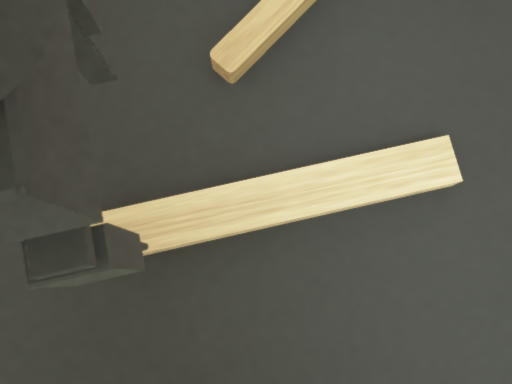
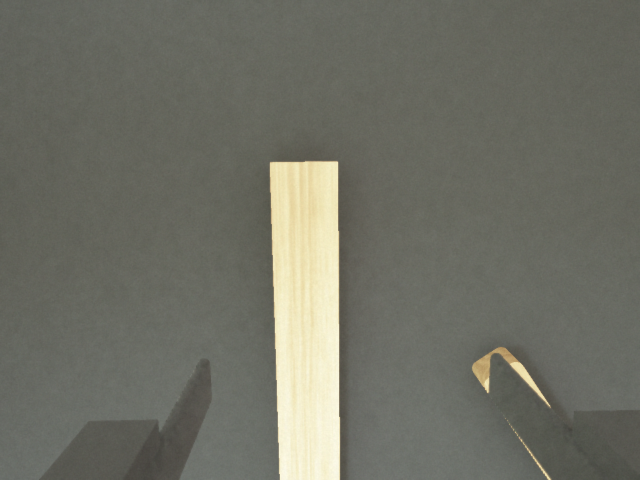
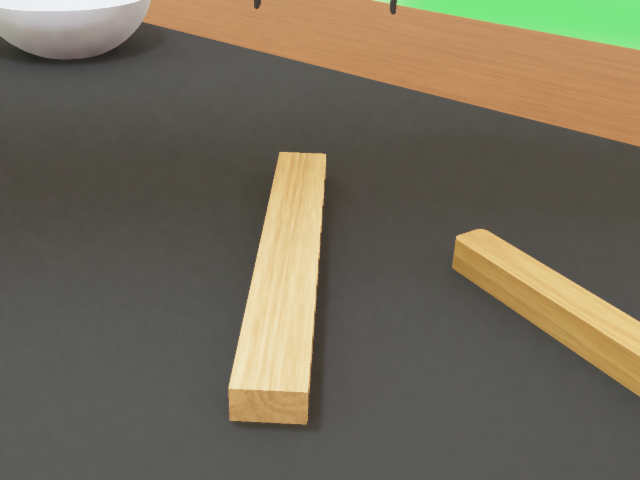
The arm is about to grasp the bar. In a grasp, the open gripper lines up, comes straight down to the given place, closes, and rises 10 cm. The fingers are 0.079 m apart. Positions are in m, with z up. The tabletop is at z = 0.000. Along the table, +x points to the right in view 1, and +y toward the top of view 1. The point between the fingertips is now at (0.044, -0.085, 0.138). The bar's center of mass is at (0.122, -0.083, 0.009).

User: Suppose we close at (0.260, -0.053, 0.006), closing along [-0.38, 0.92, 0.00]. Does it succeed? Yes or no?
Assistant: No
